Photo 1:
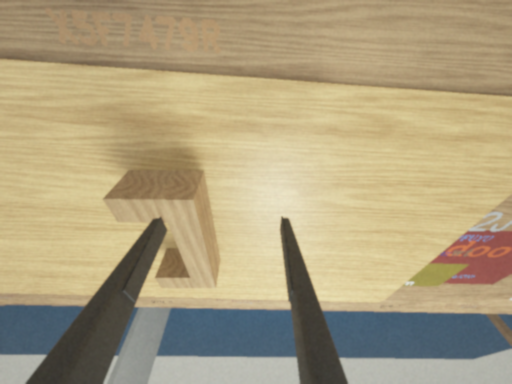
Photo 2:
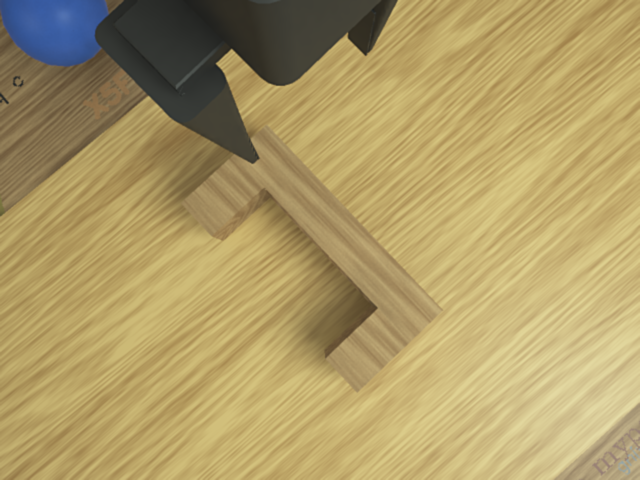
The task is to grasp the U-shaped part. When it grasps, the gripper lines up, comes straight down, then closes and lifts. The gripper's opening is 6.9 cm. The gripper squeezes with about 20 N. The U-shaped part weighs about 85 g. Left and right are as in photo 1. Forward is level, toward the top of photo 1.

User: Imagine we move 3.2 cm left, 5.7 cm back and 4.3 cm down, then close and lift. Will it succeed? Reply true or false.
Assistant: true

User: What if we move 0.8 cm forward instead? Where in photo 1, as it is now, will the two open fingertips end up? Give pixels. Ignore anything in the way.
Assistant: (160, 214) and (281, 213)

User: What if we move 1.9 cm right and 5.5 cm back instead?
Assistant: (210, 270) and (299, 269)
